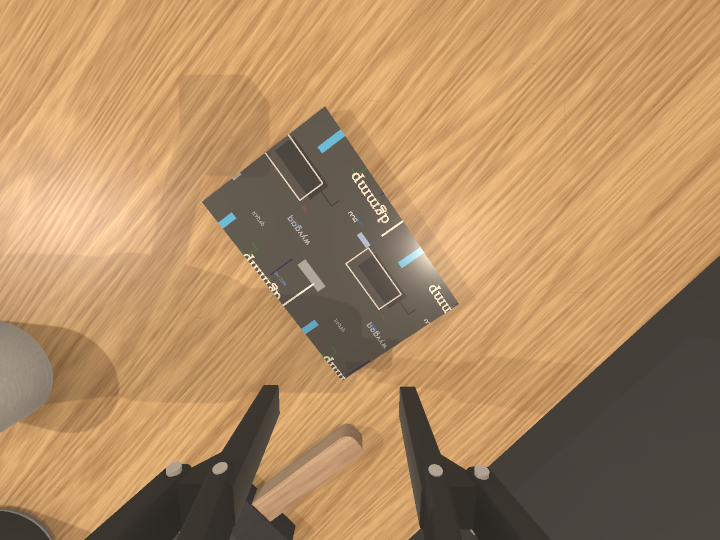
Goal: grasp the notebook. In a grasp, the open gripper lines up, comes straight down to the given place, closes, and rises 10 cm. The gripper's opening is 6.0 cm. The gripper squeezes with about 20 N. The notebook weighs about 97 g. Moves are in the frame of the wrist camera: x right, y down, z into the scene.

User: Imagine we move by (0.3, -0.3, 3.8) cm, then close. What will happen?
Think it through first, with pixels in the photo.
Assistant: Open fingertips: (299, 369) and (396, 370)
Their height above the table: 0.7 cm
Way in: clear.
The fingers overlap it by 0.4 cm from their tips.
They meet a corner or a slope.
That's too steep for friction to hold.
Answer: It slips out as the fingers close.

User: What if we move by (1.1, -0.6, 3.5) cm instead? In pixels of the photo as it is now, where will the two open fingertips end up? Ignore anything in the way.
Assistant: (312, 367) and (410, 368)

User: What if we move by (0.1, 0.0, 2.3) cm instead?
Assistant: (290, 383) and (395, 384)

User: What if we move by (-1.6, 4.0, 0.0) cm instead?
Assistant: (247, 479) and (367, 480)

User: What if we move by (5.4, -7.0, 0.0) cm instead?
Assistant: (387, 260) and (507, 261)

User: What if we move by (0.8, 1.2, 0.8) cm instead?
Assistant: (298, 417) and (413, 418)

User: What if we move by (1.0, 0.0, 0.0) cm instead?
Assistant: (298, 400) and (418, 401)

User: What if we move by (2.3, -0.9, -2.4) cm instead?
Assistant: (318, 400) and (458, 402)
